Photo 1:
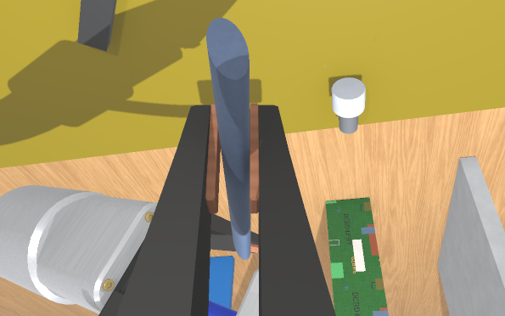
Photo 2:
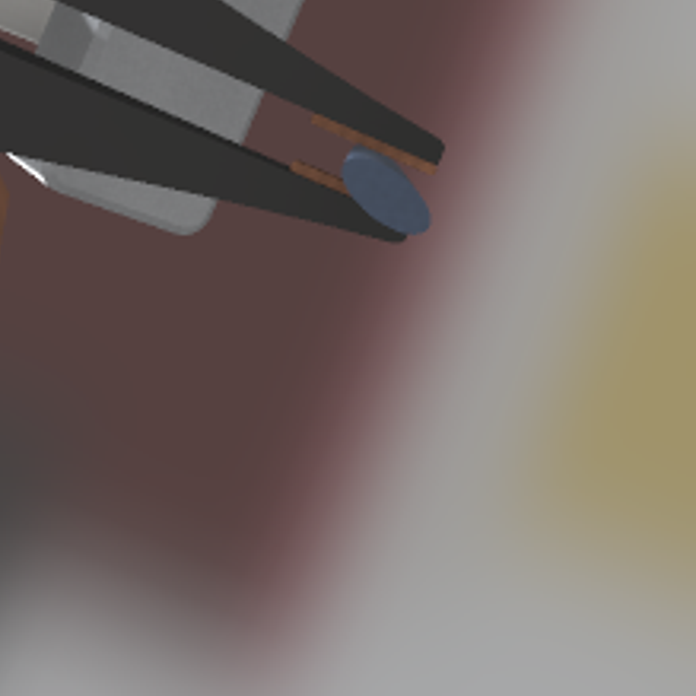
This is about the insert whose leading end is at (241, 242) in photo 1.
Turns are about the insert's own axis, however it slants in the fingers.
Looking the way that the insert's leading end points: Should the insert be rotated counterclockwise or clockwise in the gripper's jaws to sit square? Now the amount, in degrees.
Clockwise, 15°
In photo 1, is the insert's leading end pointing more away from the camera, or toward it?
Away
